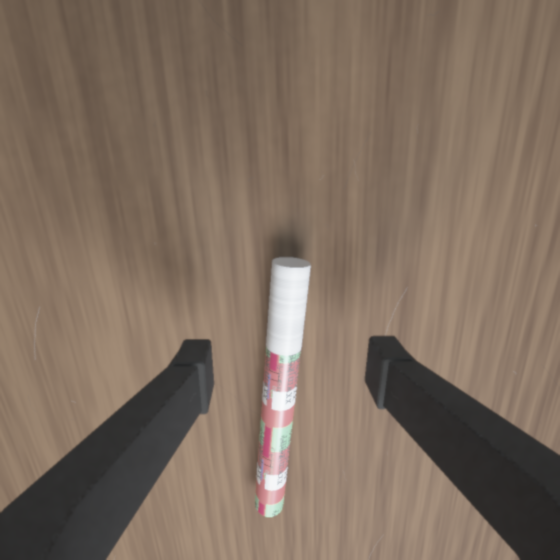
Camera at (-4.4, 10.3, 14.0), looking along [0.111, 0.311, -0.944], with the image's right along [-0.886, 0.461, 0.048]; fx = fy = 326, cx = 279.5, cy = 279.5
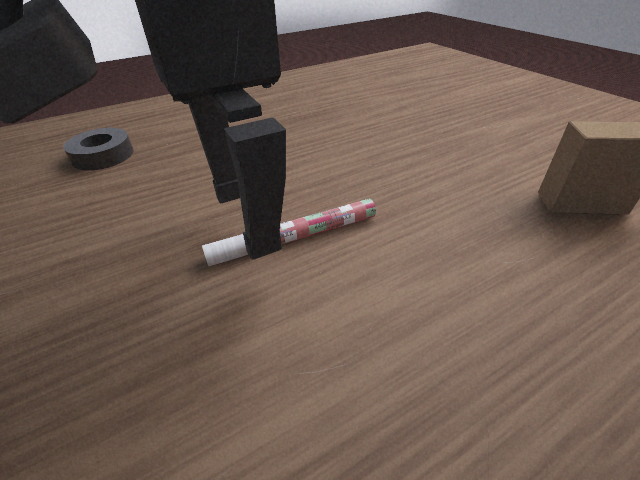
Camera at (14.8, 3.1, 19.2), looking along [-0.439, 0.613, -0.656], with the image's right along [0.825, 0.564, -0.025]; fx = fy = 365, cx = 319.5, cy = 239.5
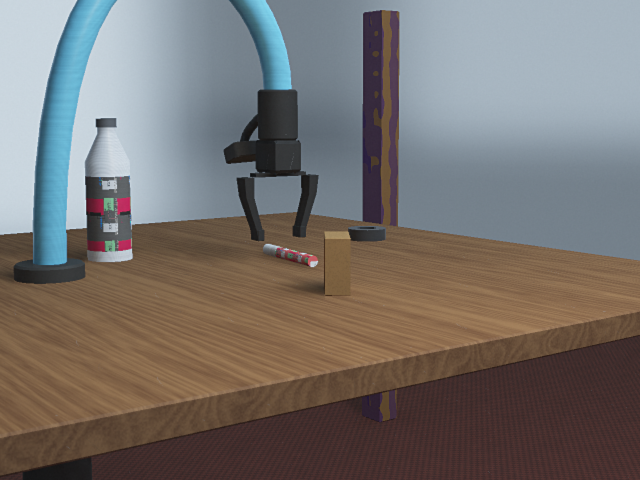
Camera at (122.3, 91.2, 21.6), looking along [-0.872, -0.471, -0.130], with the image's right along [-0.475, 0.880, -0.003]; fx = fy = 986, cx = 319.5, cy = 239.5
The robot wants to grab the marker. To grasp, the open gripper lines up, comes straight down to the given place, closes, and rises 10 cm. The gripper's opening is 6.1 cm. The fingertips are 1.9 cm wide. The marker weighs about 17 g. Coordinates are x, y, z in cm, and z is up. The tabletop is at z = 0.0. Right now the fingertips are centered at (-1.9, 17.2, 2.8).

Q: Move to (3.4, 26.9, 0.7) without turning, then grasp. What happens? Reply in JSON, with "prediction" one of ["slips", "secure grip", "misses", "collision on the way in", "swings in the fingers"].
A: {"prediction": "secure grip"}

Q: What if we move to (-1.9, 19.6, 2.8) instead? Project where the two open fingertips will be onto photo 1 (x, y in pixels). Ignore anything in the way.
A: (243, 406) and (387, 402)

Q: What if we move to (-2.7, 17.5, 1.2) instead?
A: (238, 340) and (374, 337)
